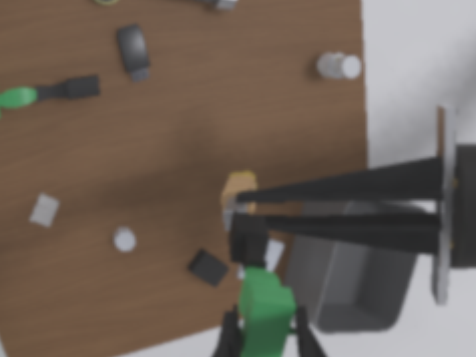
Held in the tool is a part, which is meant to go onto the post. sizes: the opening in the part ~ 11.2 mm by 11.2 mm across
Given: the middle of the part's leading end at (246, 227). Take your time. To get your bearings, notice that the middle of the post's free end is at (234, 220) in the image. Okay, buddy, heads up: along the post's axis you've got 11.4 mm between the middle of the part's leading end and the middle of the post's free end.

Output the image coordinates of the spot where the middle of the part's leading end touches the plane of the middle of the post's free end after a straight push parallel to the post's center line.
(247, 220)
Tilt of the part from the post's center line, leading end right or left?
left
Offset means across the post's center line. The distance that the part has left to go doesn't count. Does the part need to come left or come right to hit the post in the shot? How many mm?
Left, 6.6 mm
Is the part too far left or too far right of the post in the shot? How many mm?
Right, 6.6 mm
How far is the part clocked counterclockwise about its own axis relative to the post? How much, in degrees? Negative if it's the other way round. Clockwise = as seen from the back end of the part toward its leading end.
-17
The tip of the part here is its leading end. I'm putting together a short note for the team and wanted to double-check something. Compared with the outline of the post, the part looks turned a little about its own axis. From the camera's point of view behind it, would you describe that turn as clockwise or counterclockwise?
Clockwise
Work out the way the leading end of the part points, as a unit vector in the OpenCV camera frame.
[-0.20, -0.33, 0.92]
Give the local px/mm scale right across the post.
1.9
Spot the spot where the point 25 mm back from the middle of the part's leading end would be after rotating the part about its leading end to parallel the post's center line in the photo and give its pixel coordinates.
(243, 244)
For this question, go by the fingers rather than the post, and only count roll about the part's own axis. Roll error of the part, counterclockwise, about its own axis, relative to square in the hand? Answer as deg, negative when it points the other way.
-17
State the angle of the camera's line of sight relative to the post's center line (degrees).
17
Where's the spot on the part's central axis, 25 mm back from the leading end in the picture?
(250, 249)
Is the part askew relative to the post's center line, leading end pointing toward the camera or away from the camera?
toward
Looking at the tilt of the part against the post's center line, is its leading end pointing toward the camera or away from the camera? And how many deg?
4° toward
